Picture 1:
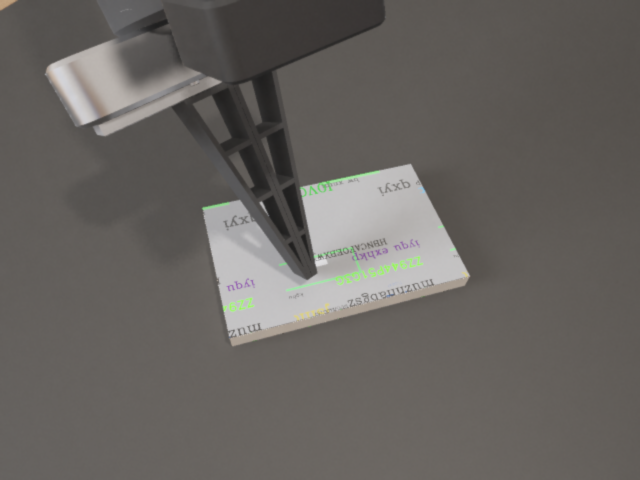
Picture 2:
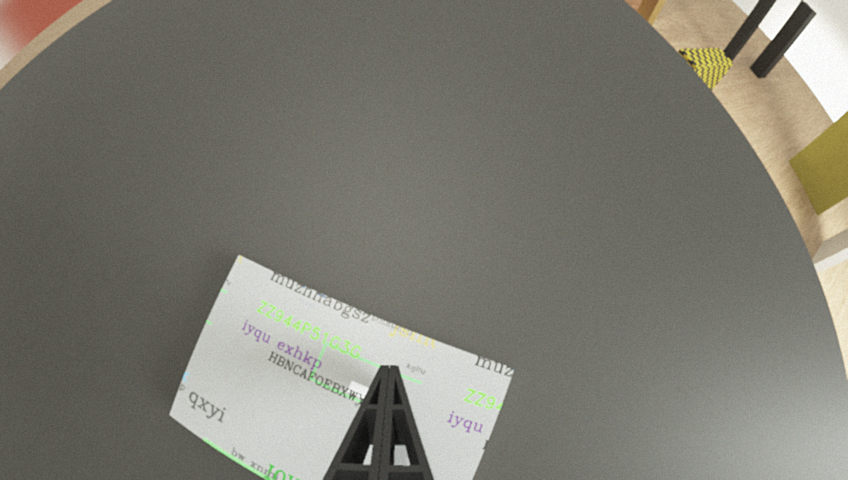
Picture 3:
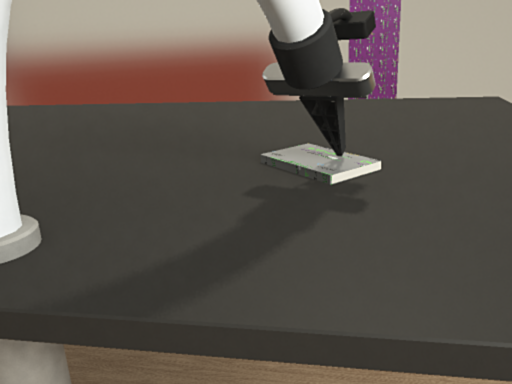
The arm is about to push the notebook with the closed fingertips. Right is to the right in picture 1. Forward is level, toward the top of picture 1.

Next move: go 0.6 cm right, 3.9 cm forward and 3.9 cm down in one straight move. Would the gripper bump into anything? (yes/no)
yes
